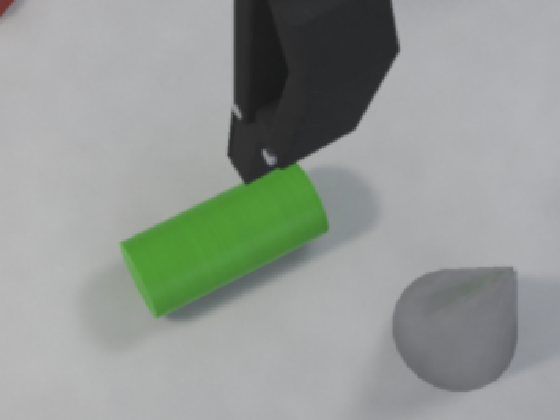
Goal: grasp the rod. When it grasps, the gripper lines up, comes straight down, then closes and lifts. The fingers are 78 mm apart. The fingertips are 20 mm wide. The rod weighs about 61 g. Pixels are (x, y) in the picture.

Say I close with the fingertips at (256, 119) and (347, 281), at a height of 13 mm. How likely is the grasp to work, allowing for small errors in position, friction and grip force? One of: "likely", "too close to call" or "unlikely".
likely
